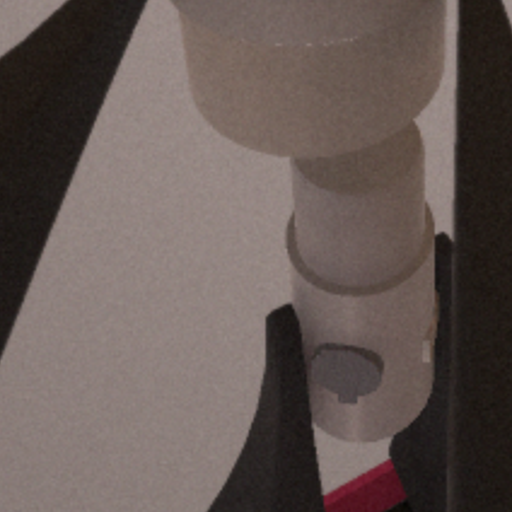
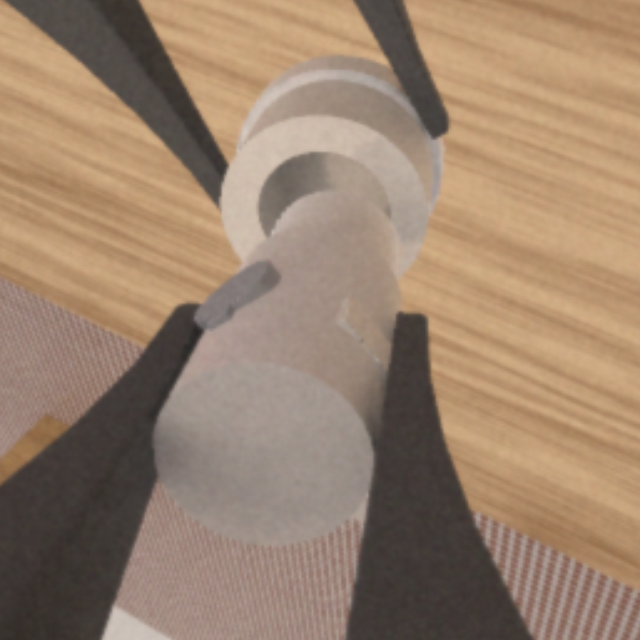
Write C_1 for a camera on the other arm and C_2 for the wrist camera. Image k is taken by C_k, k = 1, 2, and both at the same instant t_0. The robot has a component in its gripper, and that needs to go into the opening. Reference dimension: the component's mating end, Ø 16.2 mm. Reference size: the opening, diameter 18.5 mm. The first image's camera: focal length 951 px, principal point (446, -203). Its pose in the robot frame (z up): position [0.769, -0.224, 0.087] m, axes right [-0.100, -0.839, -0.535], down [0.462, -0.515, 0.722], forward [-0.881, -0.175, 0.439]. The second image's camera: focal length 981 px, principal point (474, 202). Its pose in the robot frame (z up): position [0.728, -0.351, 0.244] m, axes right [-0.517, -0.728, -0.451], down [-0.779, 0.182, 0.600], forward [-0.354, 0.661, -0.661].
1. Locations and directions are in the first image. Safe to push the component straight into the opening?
No. Tilt the component's back end 3° further from the camera, pivoting on its tip. Shift the component 4.0 mm to the left. Then guide it straight in.
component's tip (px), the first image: (357, 143)
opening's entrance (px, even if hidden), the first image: (318, 56)
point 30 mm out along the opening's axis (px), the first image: (329, 234)
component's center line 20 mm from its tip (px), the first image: (361, 259)
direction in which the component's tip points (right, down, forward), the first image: [0.01, -0.91, -0.42]
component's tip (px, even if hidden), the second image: (337, 248)
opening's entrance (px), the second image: (324, 213)
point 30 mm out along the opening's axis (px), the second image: (285, 328)
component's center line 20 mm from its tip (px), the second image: (309, 326)
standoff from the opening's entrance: 13.7 mm
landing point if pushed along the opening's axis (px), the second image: (350, 202)
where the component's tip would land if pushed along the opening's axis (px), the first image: (354, 56)
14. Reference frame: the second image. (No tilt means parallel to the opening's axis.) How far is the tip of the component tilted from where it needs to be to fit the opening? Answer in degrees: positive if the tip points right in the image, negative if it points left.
+2°
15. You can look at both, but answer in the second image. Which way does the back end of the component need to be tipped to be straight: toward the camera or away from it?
The back end needs to be tipped away from the camera.
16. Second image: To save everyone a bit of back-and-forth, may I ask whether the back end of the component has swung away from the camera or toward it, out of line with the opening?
Toward
